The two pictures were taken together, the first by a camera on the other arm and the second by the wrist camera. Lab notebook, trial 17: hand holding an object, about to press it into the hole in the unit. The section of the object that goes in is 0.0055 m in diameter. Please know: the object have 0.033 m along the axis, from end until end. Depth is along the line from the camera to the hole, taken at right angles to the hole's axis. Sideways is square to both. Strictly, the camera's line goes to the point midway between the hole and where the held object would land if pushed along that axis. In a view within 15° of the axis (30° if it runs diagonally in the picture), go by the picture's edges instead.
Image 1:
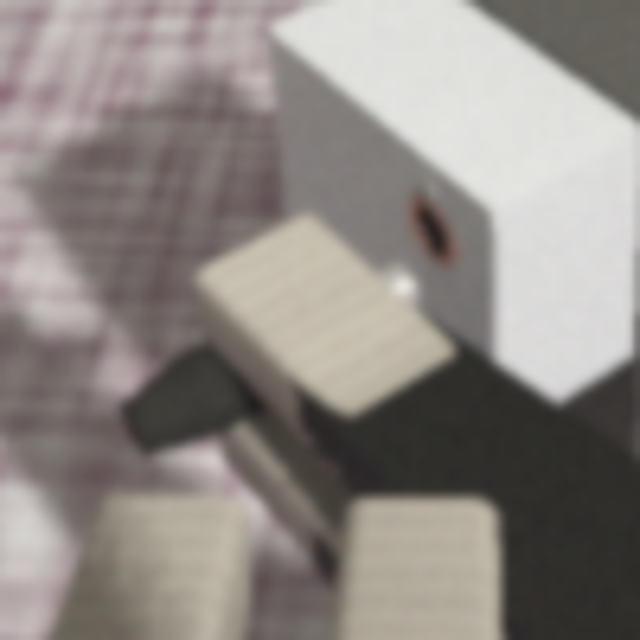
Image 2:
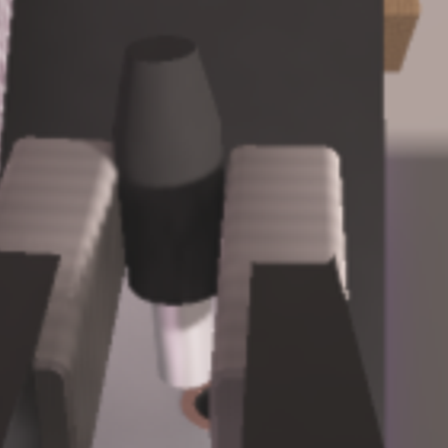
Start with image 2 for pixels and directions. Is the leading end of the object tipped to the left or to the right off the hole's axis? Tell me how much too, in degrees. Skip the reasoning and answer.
Right, 3°
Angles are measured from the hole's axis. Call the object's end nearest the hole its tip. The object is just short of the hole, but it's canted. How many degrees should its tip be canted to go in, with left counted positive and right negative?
+3°
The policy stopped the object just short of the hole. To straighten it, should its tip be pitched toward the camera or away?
Its tip should be pitched away from the camera.
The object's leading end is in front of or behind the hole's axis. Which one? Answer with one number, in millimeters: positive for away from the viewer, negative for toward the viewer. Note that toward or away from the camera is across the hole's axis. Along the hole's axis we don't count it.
-1.4
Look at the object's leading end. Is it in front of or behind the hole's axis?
In front
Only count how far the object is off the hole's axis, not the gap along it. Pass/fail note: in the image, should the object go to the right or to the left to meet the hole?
To the right
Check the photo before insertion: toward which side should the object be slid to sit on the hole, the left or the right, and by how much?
The right, 3.6 mm
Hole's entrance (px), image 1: (432, 231)
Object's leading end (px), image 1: (409, 281)
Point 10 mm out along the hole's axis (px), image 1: (358, 272)
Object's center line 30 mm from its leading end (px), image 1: (162, 414)
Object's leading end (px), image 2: (188, 377)
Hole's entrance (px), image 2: (226, 403)
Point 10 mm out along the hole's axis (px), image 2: (225, 322)
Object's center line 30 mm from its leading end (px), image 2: (163, 85)
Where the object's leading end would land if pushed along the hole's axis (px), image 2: (189, 413)
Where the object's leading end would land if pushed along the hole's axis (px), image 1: (442, 262)
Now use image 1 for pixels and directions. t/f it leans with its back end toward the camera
false
